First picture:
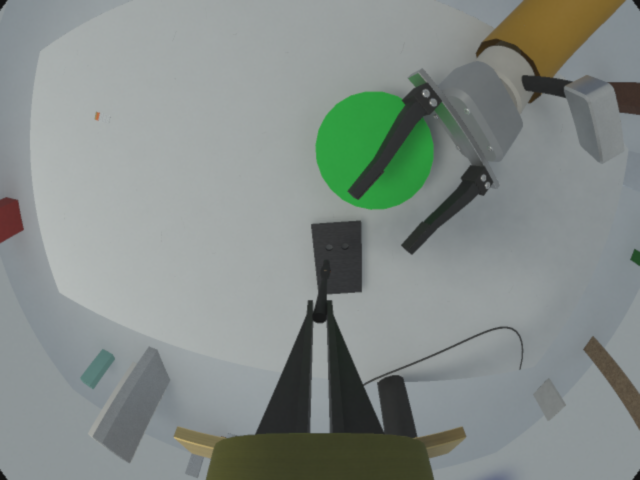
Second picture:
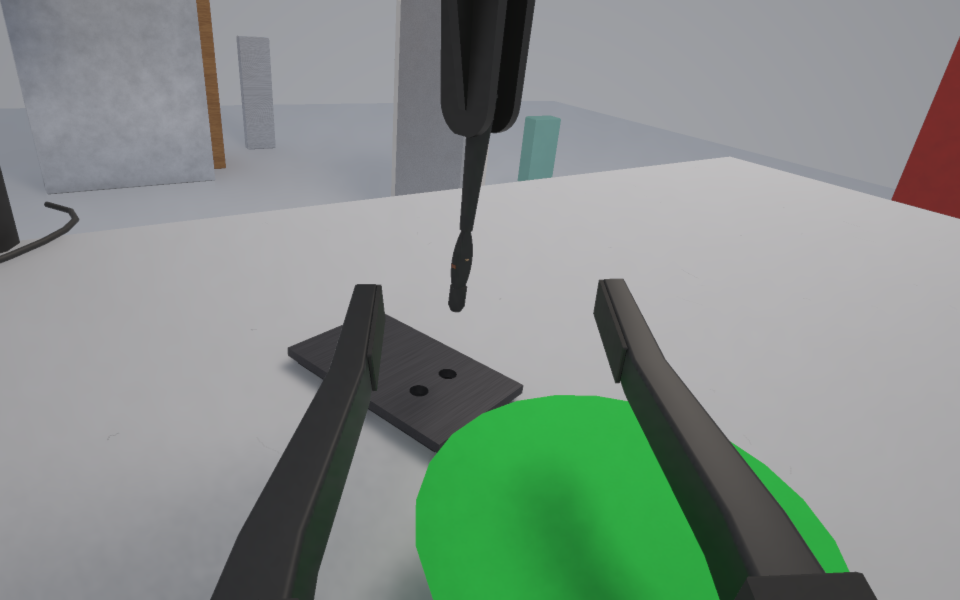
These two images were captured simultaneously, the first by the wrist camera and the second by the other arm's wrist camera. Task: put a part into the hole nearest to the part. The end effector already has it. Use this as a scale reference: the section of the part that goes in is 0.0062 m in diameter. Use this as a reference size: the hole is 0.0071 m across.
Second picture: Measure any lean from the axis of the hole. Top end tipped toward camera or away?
away

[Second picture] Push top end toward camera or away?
toward

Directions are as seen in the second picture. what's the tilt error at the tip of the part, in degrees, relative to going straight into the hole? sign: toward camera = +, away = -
+2°

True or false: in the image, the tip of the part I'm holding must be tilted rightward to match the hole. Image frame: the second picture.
True

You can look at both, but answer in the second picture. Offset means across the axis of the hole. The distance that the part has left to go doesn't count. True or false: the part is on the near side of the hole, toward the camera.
False

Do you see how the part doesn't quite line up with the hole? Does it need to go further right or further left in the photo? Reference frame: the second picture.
It needs to go further left.
